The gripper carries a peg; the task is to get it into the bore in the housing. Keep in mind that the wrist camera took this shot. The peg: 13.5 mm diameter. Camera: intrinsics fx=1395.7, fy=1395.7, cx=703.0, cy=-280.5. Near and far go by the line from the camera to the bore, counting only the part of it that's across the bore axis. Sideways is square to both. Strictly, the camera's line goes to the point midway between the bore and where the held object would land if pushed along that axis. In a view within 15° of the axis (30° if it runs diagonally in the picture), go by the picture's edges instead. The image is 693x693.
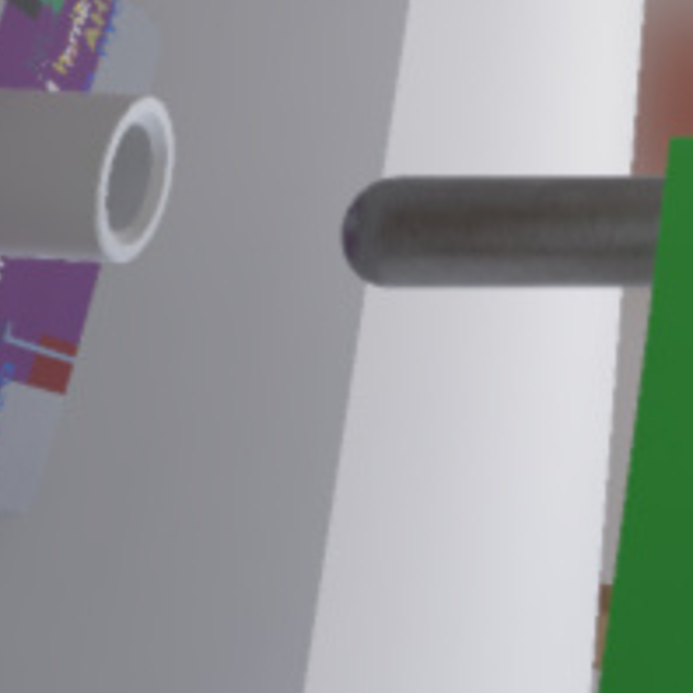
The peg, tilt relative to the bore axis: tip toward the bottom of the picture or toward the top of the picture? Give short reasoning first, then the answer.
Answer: Tip at (343, 231)
30 mm back along its center line: (581, 231)
If it were straight, that would be at (578, 245)
The difference has a component of 13.6 px toward the top of the picture
At about 8.53 px/mm, that's 13.6 / 8.53 = 1.6 mm
Its tail end leans asin(1.6 / 30) = 3° that way, so its tip points toward the bottom of the picture
Final answer: Down
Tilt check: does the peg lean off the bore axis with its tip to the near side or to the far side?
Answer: Near side
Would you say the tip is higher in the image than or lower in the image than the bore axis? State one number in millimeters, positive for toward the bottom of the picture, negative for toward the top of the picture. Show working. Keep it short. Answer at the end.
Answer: Tip at (343, 231), bore at (138, 177)
Gap along the axis ≈ 30.4 mm
Pushed straight in, it lands at (111, 218)
Its miss has a component of 42.7 px toward the bottom of the picture
Scale that way ≈ 8.23 px/mm
Offset = 42.7 / 8.23 = 5.2 mm
Final answer: +5.2
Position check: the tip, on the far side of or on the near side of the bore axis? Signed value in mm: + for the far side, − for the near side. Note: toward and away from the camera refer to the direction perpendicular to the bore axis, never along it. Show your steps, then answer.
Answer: Tip at (343, 231), bore at (138, 177)
Gap along the axis ≈ 30.4 mm
Pushed straight in, it lands at (111, 218)
Its miss has a component of 18.6 px to the near side
Scale that way ≈ 3.48 px/mm
Offset = 18.6 / 3.48 = 5.3 mm
Final answer: -5.3
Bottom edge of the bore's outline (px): (128, 233)
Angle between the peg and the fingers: 90°
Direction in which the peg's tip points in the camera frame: [-1.00, 0.00, 0.01]
